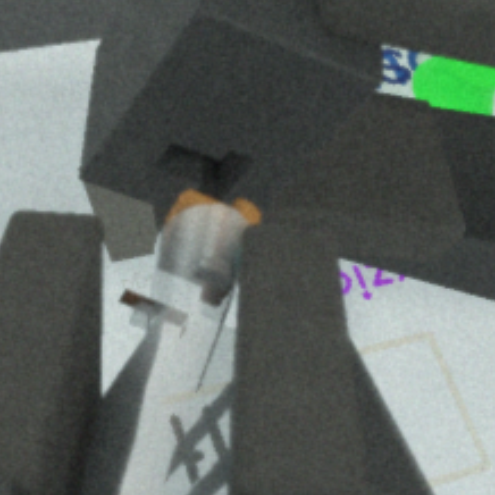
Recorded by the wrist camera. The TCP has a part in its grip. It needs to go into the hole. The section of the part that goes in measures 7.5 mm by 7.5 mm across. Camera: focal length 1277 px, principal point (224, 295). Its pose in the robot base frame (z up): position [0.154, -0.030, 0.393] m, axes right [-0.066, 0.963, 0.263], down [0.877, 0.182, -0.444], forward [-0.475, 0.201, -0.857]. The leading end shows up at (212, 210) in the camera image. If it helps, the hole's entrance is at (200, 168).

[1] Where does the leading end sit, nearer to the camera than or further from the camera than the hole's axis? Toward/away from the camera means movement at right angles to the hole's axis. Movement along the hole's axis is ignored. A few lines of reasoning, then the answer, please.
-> Leading end at (212, 210), hole at (200, 168)
Gap along the axis ≈ 7.7 mm
Pushed straight in, it lands at (216, 147)
Its miss has a component of 21.5 px nearer to the camera
Scale that way ≈ 6.2 px/mm
Offset = 21.5 / 6.2 = 3.5 mm
Answer: Nearer

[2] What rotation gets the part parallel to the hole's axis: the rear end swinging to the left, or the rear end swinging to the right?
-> Right

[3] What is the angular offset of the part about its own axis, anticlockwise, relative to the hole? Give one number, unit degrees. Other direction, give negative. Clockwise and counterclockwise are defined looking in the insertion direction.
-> 4

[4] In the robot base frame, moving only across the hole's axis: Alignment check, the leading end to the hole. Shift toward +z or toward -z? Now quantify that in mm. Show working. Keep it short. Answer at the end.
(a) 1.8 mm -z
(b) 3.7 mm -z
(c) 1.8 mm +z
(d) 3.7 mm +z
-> Move to the right ≈ -1.4 mm, along [-0.02, 0.98, 0.21]
Move further from the camera ≈ 3.5 mm, along [0.07, 0.22, -0.97]
z: -1.4 × 0.21 + 3.5 × -0.97 = -3.7 mm
Answer: b

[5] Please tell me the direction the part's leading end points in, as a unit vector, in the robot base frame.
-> [-0.98, 0.15, -0.16]

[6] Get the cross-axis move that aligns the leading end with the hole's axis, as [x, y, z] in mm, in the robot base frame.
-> [0.3, -0.7, -3.7]

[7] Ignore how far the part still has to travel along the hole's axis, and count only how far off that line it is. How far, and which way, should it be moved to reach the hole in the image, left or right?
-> 1.4 mm left

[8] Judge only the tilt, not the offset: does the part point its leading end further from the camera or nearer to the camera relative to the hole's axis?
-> Further

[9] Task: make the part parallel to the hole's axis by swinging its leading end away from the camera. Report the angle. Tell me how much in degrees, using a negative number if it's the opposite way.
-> -7

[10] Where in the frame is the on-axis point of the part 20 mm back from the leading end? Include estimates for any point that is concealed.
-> (172, 375)

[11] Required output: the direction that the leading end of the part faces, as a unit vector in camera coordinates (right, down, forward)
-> [0.16, -0.76, 0.63]

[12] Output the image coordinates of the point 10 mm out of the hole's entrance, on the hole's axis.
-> (194, 249)

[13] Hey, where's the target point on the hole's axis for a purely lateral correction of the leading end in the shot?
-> (195, 229)

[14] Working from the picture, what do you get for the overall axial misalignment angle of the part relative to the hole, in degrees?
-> 10 deg
